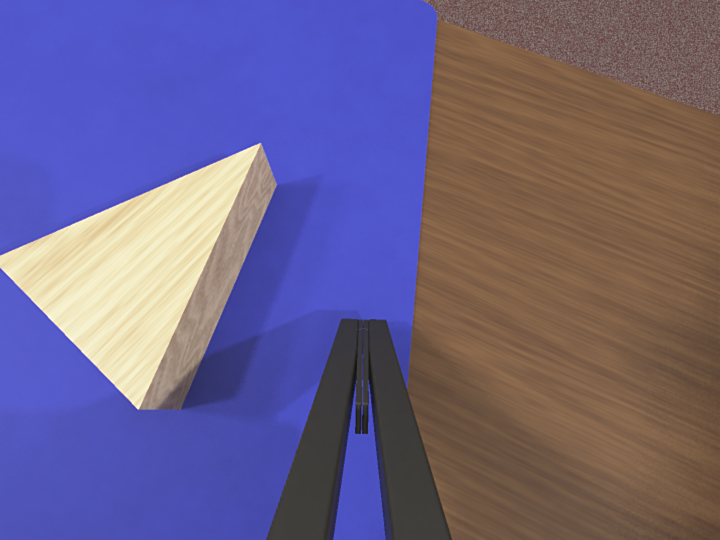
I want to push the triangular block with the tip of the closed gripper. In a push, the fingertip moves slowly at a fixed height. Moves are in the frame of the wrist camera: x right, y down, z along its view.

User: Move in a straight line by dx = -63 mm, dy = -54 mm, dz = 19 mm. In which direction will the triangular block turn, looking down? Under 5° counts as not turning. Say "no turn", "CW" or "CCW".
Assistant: CCW
